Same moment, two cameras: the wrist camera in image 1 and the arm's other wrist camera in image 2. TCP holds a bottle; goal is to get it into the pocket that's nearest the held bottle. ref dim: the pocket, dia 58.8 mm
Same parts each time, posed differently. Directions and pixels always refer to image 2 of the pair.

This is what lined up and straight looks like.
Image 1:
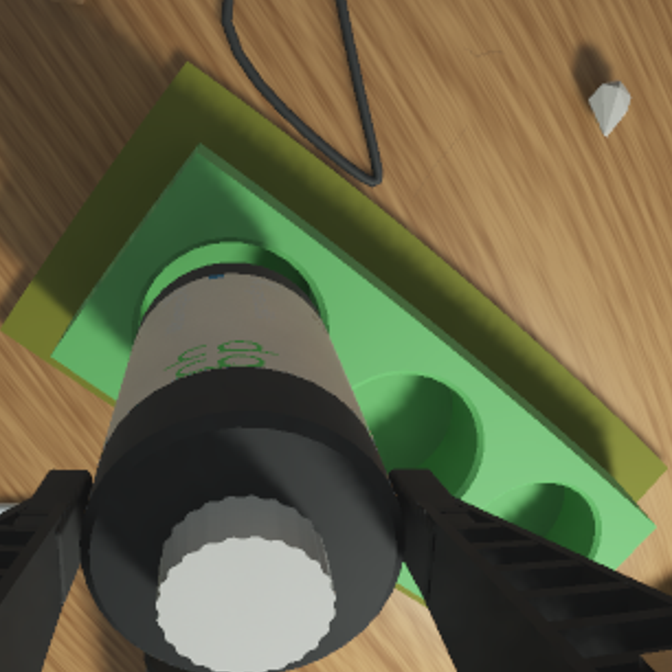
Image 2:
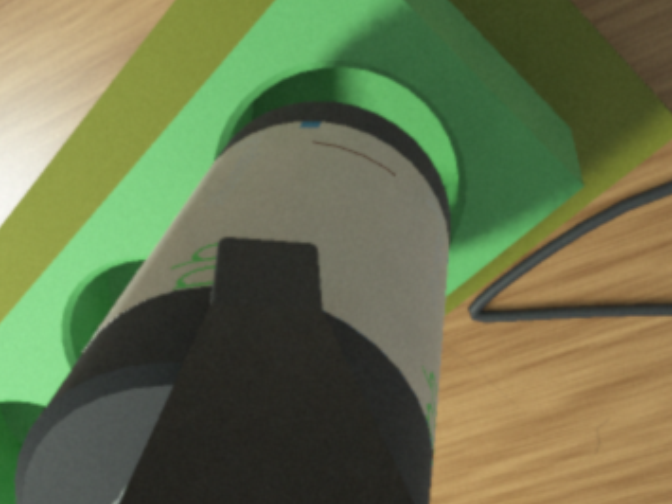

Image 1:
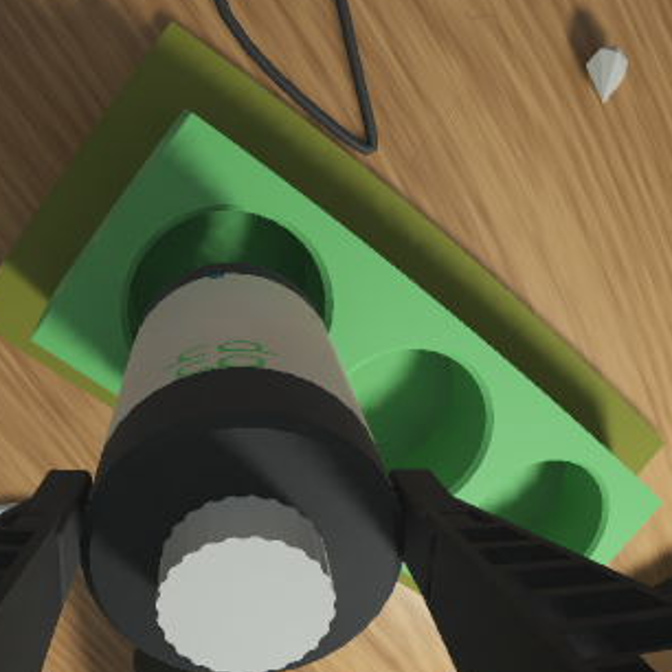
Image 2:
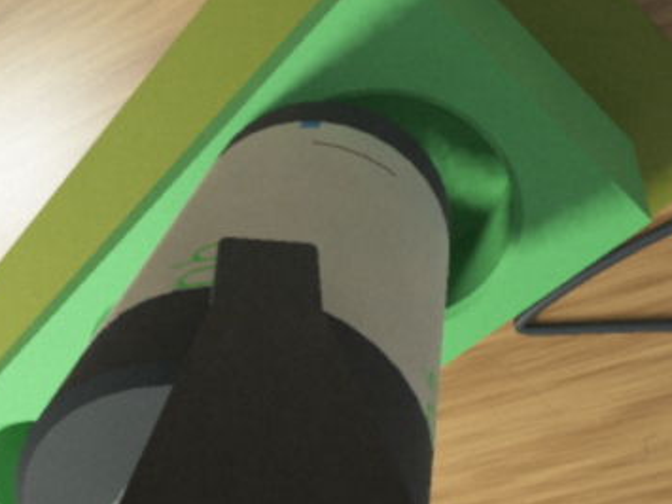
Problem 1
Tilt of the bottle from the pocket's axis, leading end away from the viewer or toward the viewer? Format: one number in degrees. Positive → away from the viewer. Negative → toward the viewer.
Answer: 5
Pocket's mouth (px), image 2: [381, 220]

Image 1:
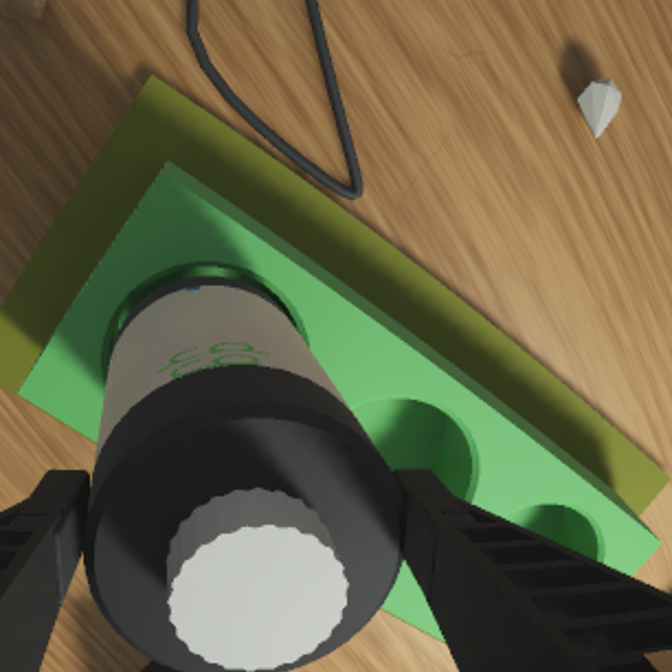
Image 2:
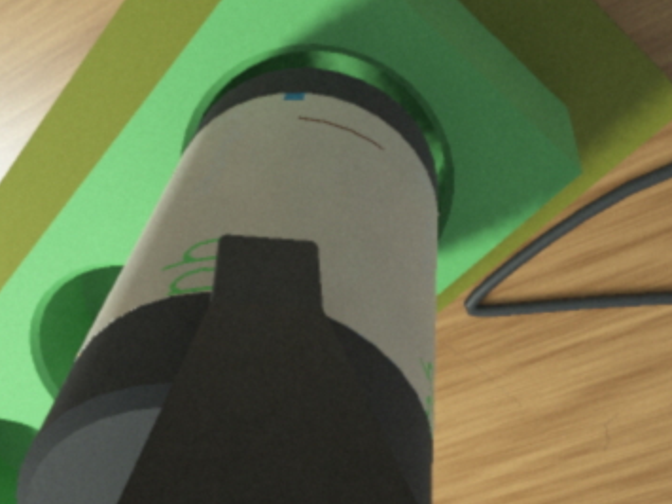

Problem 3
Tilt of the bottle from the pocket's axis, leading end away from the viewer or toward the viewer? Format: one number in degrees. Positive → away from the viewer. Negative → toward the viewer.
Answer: -3
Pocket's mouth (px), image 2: [313, 184]
